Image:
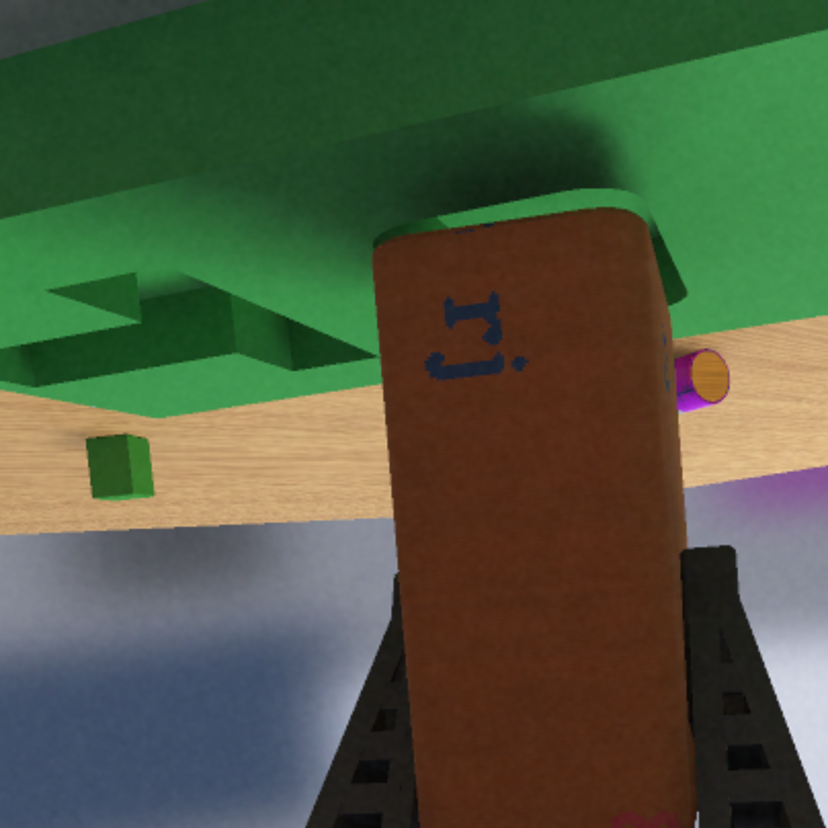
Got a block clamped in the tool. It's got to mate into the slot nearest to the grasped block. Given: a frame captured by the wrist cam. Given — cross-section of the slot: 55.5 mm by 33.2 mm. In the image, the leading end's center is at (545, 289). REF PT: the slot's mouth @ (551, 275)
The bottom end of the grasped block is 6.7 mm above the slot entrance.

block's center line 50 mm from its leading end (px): (577, 698)
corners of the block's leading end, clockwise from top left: (363, 240), (635, 201), (667, 322), (488, 344)
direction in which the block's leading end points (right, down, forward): [-0.08, -1.00, -0.04]
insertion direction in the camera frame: [-0.10, -0.99, -0.03]
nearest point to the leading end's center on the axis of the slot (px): (556, 323)
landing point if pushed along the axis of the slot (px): (539, 233)
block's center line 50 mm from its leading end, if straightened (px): (584, 698)

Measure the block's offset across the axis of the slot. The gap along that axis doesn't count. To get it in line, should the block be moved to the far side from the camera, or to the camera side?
To the far side from the camera, 17 mm.

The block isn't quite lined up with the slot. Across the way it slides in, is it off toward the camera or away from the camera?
toward

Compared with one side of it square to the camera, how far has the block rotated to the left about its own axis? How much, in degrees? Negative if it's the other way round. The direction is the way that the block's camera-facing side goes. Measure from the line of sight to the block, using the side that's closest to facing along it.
9.8

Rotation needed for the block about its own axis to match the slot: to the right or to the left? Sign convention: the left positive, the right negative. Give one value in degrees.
4.4

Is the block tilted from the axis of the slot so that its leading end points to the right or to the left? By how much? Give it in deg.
right, 1.1°
